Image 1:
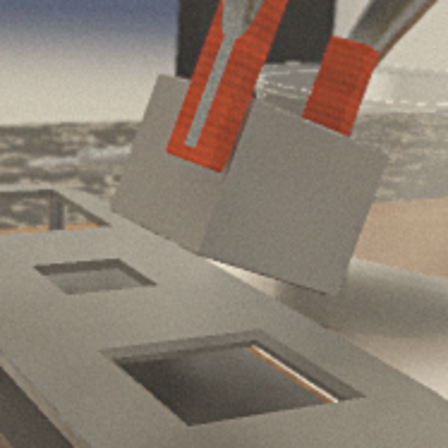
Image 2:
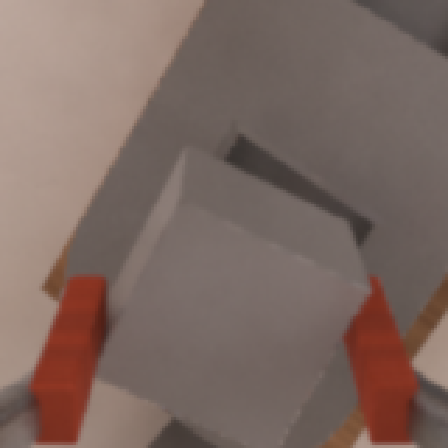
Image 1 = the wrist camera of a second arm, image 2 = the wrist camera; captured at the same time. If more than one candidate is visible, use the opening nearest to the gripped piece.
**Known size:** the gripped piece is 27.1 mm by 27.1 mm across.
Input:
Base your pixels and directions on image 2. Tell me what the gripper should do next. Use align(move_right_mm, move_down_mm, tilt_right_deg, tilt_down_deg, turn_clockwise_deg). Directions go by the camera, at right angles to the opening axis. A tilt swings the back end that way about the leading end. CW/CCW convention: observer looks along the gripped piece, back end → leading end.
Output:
align(0.4, 2.6, -18, -9, 3)

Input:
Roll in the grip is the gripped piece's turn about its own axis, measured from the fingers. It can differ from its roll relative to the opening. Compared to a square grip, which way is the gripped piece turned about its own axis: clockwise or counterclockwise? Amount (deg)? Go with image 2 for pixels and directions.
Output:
clockwise, 27 degrees
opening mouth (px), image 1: [226, 372]
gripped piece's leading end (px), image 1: [219, 253]
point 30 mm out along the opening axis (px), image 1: [239, 188]
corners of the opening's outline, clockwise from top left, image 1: [111, 352], [256, 333], [350, 394], [190, 420]
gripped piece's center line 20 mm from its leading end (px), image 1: [264, 132]
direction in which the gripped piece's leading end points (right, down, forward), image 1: [-0.35, 0.94, 0.04]
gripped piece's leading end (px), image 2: [227, 257]
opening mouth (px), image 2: [263, 244]
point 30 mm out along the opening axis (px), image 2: [206, 294]
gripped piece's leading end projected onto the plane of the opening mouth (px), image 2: [261, 230]
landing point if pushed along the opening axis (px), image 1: [211, 369]

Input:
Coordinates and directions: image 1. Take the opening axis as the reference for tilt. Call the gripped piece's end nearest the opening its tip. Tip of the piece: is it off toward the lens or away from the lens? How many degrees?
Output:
Toward the lens, 12°

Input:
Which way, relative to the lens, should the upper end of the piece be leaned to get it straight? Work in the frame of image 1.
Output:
Toward the lens
